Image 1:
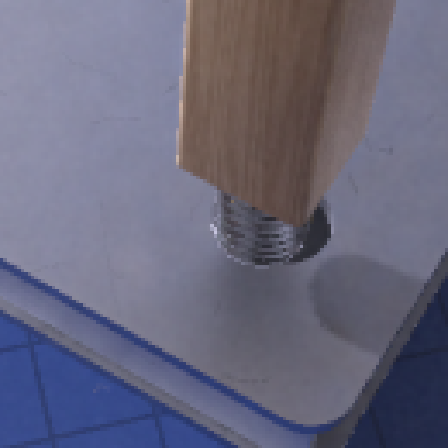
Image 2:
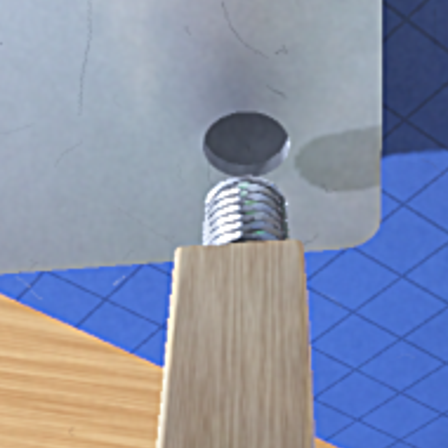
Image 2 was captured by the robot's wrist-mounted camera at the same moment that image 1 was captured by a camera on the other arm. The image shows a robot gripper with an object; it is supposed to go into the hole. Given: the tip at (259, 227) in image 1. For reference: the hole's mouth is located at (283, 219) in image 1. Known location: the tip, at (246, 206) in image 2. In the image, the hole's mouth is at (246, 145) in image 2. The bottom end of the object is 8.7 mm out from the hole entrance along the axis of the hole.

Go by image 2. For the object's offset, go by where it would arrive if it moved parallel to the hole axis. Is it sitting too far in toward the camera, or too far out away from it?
Too far out away from it
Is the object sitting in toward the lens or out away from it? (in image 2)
out
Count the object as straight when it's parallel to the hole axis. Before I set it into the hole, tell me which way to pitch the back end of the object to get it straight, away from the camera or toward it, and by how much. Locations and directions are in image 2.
Away from the camera by 4°
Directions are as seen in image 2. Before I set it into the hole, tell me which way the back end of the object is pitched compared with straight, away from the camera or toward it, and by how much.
Toward the camera by 4°
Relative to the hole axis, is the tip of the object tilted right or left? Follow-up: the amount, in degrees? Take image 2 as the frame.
1 degree right
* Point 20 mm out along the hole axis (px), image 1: (292, 158)
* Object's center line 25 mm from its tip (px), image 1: (273, 136)
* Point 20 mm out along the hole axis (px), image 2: (247, 219)
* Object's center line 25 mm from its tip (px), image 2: (244, 299)
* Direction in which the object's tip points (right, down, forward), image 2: [0.02, -0.66, 0.75]
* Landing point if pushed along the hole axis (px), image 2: (245, 175)
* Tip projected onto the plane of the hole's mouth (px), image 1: (256, 252)
